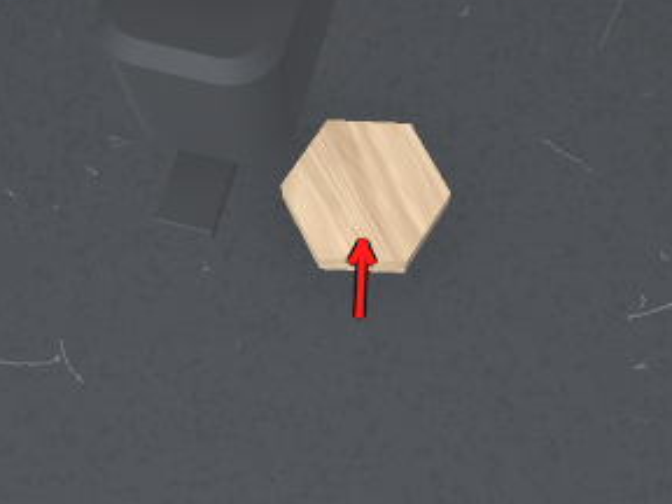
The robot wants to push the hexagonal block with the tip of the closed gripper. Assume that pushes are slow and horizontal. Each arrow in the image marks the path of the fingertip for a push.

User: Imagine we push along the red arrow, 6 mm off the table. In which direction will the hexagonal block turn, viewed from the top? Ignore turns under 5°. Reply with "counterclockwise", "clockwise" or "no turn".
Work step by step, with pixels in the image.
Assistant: The push goes from (359, 315) to (362, 242).
In the image, it goes mostly up.
The center of mass is at (365, 195).
The push's line passes through the center of mass.
Pushing up, through the center of mass, slides it with almost no turn.
Answer: no turn
